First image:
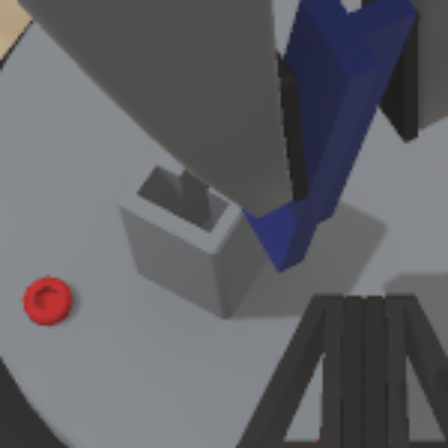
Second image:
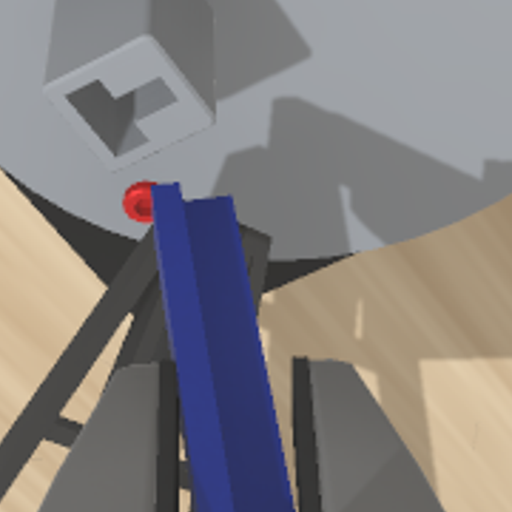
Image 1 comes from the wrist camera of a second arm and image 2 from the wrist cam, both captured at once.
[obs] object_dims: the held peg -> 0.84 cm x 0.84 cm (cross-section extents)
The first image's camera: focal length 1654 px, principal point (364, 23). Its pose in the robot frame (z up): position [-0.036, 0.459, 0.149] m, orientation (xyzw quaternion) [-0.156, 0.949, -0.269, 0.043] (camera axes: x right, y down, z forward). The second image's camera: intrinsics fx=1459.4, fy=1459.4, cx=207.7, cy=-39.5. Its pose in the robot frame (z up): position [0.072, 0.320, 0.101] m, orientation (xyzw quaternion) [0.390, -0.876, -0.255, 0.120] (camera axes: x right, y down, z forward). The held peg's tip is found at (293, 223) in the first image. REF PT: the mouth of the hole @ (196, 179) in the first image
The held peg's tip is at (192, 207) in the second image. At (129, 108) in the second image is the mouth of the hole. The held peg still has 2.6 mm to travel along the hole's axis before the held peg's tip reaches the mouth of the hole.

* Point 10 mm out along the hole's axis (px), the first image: (188, 137)
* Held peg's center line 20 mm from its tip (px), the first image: (321, 146)
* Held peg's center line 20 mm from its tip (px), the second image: (220, 369)
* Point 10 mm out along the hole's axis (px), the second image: (126, 173)
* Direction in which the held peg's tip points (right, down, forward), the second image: [-0.14, -0.64, 0.76]
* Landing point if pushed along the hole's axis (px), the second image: (192, 190)
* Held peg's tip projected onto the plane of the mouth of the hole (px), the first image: (294, 233)

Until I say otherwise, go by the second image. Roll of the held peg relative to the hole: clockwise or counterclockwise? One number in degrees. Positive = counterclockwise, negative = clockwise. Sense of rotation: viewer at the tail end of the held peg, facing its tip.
-30

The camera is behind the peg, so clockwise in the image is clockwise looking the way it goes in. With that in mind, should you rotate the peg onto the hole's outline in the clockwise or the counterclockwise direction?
Rotate it in the counterclockwise direction.

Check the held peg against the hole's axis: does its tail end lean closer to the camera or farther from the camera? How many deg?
7° farther

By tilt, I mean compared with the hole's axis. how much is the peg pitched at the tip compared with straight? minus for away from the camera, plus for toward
+7°

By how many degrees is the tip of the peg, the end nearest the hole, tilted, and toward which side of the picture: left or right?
8° to the left

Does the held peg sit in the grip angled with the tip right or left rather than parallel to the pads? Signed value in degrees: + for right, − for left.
-7

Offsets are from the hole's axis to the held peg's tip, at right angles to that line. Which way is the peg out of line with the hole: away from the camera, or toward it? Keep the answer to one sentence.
It is out of line away from the camera.

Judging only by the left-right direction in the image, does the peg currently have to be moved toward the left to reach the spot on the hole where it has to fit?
Yes
